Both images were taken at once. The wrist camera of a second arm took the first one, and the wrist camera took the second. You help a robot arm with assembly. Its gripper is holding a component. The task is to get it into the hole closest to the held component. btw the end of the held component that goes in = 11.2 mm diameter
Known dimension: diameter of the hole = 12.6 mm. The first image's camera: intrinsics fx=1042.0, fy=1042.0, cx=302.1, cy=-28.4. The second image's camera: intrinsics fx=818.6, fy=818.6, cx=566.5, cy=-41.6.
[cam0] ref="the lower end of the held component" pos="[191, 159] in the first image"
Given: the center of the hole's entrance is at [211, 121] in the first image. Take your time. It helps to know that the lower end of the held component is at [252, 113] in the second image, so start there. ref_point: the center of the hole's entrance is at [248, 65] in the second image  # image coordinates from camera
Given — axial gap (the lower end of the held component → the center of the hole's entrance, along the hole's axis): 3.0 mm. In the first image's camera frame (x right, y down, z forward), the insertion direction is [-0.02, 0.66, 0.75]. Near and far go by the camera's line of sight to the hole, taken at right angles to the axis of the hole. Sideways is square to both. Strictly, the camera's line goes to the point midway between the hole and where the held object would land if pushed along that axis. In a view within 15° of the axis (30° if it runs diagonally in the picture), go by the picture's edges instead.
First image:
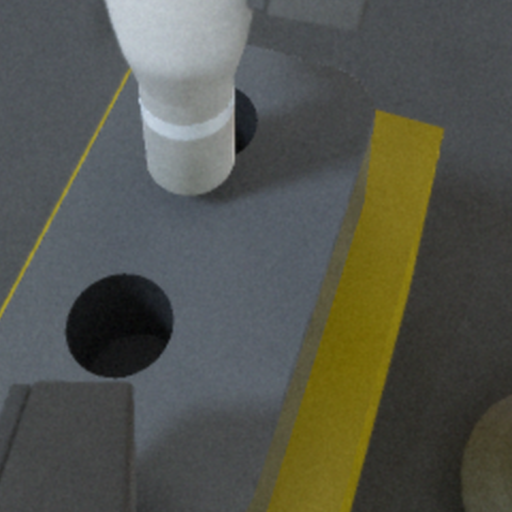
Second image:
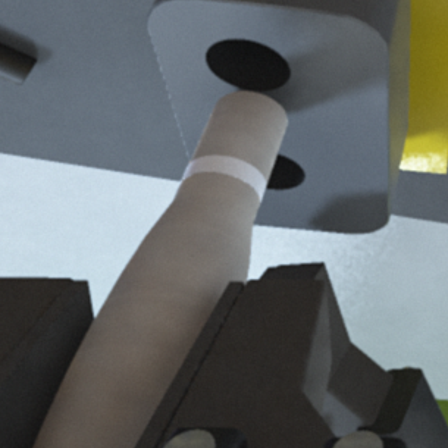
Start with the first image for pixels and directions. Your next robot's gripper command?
Tilt the component's back end 3° nearer to the camera, pivoting on its leading end. Move the component 3 mm to the right and 7 mm further from the camera. Then slide it straight in.
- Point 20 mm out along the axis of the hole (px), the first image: [202, 30]
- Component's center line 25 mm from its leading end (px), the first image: [183, 30]
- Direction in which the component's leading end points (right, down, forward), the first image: [-0.04, 0.71, 0.71]
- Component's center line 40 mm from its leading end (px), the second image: [147, 378]
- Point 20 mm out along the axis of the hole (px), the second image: [202, 182]
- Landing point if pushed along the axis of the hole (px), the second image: [257, 98]
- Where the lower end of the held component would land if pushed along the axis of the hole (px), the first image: [192, 172]
